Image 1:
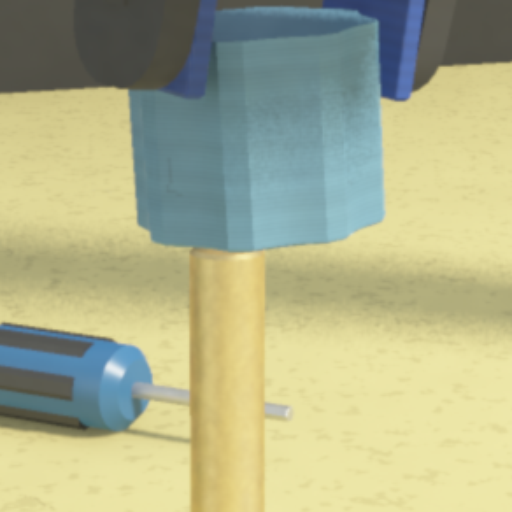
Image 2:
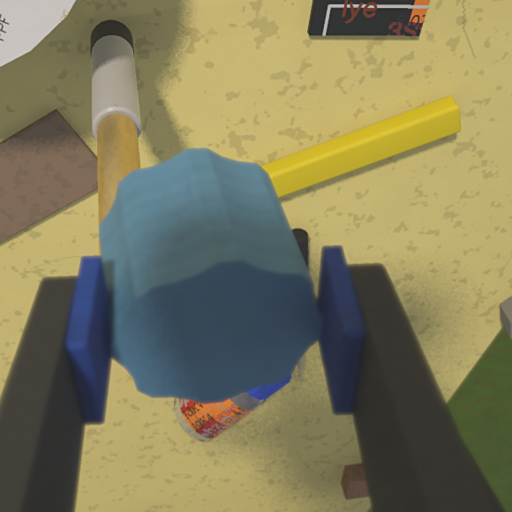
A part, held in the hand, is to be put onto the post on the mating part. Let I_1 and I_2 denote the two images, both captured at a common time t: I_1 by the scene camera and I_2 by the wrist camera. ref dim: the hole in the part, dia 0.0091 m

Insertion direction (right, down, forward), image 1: [-0.03, 0.98, 0.19]
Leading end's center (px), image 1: (262, 222)
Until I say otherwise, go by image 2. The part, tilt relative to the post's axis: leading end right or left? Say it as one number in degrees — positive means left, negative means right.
+3
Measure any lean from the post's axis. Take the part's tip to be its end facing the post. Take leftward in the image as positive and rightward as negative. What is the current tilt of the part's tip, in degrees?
3°
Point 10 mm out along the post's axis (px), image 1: (227, 163)
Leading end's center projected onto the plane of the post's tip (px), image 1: (262, 292)
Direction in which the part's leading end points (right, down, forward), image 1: [0.02, 0.98, 0.22]
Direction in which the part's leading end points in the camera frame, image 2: [-0.18, -0.69, 0.70]
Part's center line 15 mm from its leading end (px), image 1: (254, 83)
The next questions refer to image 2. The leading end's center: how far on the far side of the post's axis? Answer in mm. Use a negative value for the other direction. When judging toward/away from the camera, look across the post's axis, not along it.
-19
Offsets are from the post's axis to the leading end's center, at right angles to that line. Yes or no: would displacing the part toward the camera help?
No
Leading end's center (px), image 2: (191, 224)
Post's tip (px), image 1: (227, 247)
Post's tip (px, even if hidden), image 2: (126, 288)
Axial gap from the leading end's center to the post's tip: 8 mm
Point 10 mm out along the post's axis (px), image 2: (128, 333)
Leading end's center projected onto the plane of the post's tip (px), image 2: (185, 191)
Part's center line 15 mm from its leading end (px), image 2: (211, 301)
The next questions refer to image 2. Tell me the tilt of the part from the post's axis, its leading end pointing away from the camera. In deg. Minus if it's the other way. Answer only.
-1
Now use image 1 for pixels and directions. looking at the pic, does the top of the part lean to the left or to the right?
left
